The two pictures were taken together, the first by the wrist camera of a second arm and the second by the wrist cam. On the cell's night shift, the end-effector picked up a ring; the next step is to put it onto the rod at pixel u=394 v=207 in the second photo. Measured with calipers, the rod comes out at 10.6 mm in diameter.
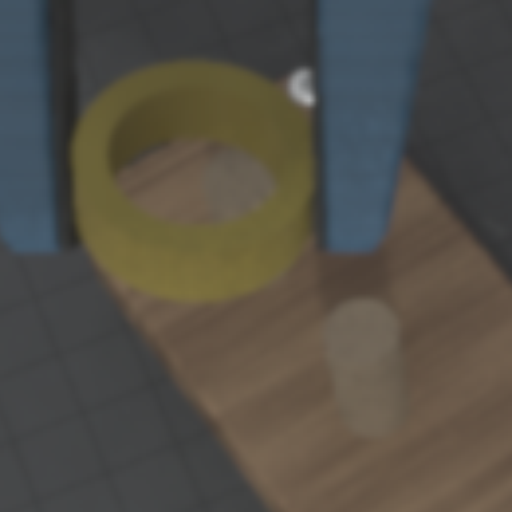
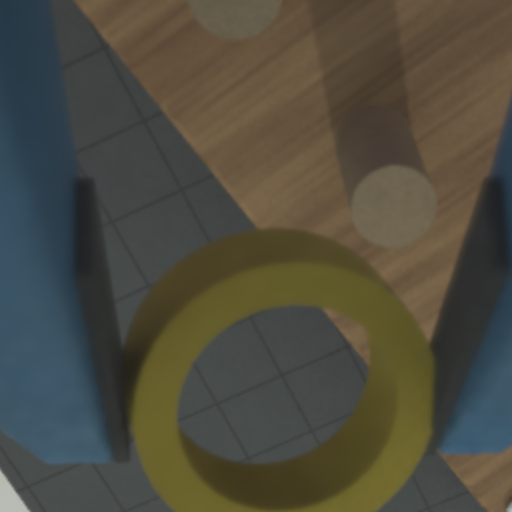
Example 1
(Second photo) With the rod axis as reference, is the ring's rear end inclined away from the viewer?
no

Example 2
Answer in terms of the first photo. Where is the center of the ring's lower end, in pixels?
(196, 205)

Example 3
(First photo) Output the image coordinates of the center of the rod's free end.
(361, 331)

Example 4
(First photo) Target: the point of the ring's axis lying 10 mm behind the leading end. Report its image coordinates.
(196, 156)

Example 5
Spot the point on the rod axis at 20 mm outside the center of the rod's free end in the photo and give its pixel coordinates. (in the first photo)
(347, 258)

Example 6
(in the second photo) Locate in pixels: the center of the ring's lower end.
(267, 368)

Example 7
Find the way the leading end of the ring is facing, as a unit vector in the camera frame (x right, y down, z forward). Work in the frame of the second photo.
[-0.26, -0.46, 0.85]

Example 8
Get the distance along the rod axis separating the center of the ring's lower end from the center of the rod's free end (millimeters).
36.8

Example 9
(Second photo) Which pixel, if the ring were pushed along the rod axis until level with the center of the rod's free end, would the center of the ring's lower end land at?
(252, 225)

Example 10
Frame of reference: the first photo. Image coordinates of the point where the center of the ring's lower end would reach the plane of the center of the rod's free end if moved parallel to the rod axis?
(236, 346)
